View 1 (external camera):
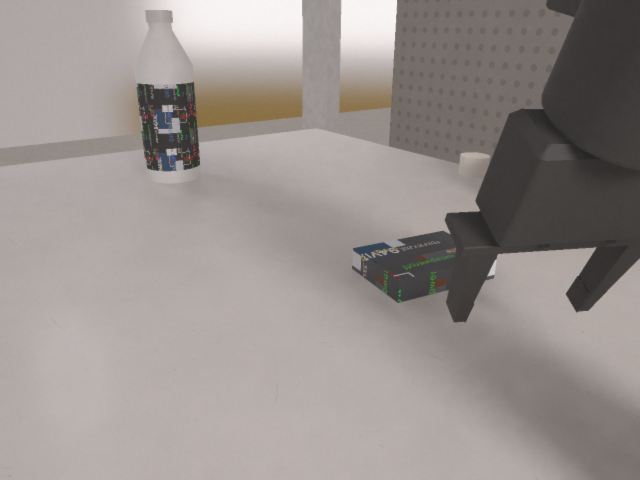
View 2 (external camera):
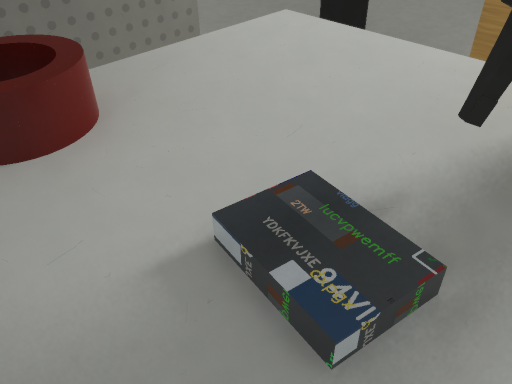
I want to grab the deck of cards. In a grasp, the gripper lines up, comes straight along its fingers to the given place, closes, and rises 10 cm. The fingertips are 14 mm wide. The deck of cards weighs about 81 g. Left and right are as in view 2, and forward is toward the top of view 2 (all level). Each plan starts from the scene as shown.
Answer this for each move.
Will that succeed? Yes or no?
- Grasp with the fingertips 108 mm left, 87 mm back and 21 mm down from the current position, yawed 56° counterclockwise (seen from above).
No
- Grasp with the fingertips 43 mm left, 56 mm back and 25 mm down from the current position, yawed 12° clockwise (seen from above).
No
